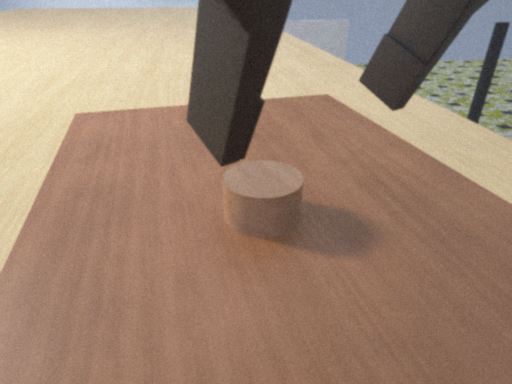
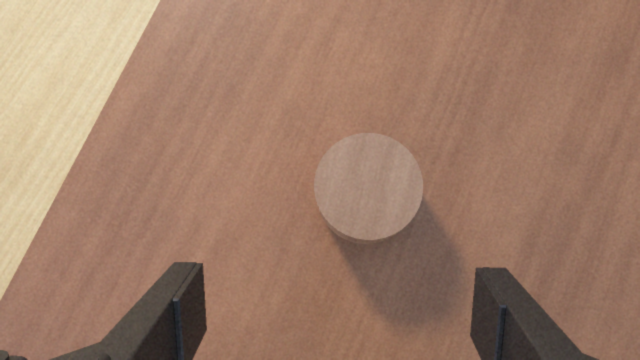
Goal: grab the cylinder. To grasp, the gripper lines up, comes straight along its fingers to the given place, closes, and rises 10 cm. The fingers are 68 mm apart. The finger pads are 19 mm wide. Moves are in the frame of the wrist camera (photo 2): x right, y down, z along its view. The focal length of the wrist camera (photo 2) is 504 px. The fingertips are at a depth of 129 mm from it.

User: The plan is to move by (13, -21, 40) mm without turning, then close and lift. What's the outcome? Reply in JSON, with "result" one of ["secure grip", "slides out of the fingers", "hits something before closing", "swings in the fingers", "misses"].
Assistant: {"result": "misses"}

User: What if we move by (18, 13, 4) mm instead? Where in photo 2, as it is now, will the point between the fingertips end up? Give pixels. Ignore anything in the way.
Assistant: (405, 346)

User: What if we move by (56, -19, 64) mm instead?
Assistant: (477, 208)

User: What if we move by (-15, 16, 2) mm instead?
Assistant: (279, 358)

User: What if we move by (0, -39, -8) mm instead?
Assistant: (338, 142)

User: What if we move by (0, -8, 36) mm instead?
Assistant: (333, 247)
